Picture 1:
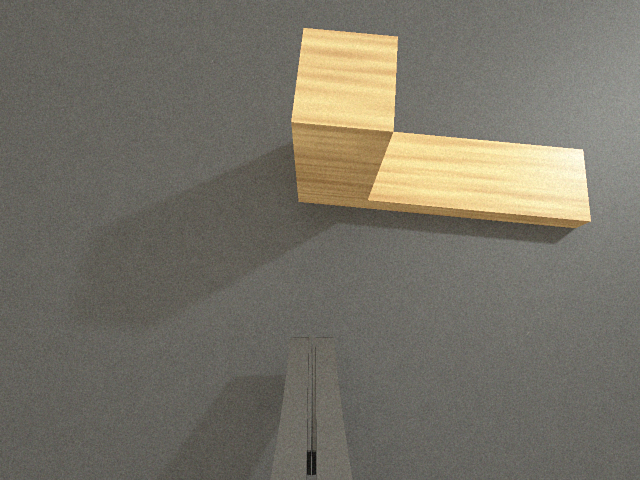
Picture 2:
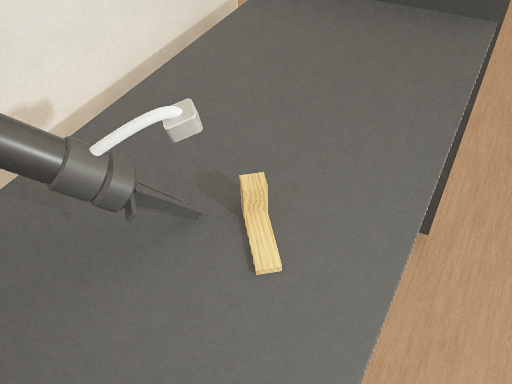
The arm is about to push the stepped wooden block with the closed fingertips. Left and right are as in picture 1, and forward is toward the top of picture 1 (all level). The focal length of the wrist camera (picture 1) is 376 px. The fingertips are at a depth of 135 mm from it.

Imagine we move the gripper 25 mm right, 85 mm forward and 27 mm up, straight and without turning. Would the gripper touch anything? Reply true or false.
true
